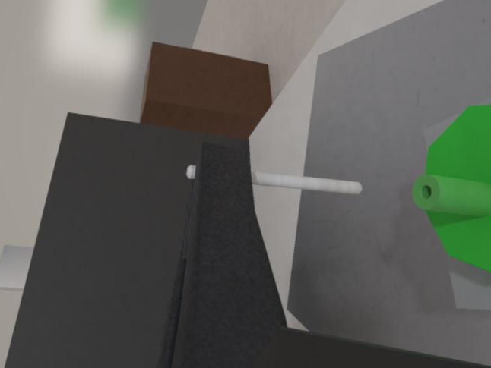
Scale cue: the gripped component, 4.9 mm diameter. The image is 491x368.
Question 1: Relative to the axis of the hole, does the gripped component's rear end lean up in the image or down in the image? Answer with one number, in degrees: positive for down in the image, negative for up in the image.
2
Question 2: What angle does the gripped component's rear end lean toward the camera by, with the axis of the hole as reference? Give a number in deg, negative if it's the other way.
0
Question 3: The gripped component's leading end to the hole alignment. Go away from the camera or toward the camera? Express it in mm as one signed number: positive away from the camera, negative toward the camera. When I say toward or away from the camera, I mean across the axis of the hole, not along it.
-2.1
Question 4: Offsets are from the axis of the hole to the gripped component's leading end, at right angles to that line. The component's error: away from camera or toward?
Away from the camera.
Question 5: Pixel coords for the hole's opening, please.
(425, 191)
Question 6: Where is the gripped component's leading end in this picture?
(359, 188)
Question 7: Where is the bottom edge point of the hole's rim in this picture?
(425, 198)
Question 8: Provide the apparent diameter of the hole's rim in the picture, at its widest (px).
13
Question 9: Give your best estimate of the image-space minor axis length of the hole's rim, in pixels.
10
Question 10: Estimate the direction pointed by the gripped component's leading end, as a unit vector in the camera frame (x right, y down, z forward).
[0.97, 0.12, 0.21]
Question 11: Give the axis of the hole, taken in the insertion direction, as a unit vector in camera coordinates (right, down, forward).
[0.97, 0.15, 0.21]
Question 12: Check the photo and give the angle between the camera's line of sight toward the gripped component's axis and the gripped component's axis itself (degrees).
55
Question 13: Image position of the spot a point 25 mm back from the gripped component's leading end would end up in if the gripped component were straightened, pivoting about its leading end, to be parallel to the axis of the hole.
(301, 180)
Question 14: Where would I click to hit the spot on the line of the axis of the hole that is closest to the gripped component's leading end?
(363, 183)
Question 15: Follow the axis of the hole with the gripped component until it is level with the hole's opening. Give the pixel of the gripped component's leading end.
(421, 196)
